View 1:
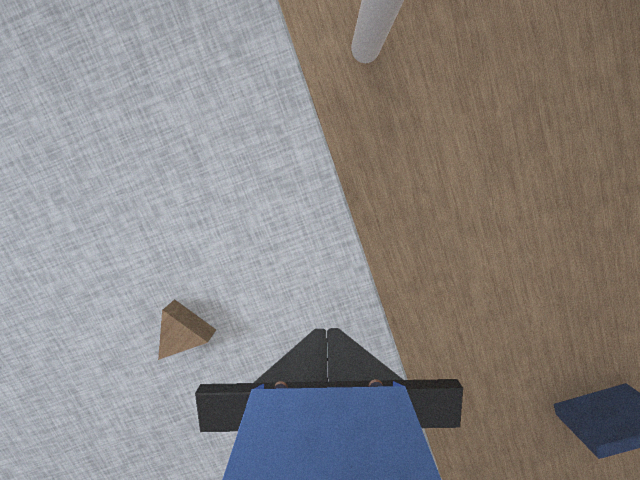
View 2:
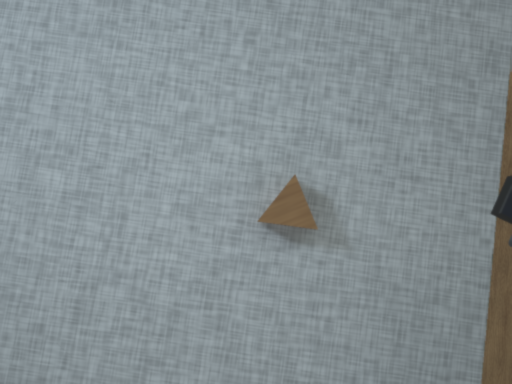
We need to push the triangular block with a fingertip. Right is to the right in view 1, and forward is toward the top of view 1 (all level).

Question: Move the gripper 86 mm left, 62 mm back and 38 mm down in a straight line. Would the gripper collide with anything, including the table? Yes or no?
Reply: No
